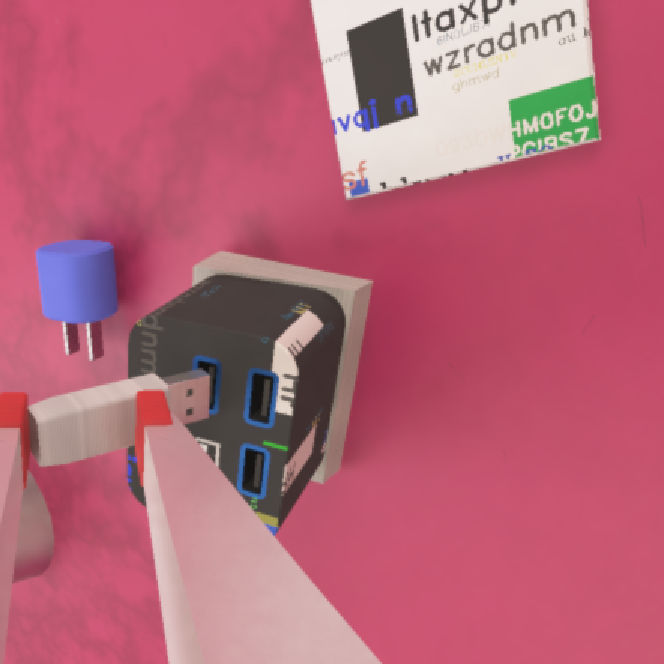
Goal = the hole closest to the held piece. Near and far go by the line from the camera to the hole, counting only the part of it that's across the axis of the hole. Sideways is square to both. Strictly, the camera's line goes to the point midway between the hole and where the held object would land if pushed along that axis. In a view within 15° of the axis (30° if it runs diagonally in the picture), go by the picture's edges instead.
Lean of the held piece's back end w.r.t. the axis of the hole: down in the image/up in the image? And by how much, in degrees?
24.8 deg up

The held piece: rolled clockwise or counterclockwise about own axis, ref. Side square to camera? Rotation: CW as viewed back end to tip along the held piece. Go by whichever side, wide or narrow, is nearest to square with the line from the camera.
clockwise

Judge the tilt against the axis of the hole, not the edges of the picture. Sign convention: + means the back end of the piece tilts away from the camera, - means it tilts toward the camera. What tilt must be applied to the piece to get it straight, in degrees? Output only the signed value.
-25.0

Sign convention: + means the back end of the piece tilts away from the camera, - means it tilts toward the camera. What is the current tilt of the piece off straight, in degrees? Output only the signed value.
+25.0

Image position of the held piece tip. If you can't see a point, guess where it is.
(205, 393)

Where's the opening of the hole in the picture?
(206, 385)

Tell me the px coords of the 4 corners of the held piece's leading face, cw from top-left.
(201, 367), (210, 374), (209, 418), (199, 410)

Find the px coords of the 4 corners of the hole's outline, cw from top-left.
(197, 359), (217, 363), (214, 410), (195, 405)

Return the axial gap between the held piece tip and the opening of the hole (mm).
1

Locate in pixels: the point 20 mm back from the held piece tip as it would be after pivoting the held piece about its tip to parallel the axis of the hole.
(168, 427)

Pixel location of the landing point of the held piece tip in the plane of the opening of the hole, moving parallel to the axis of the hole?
(207, 390)
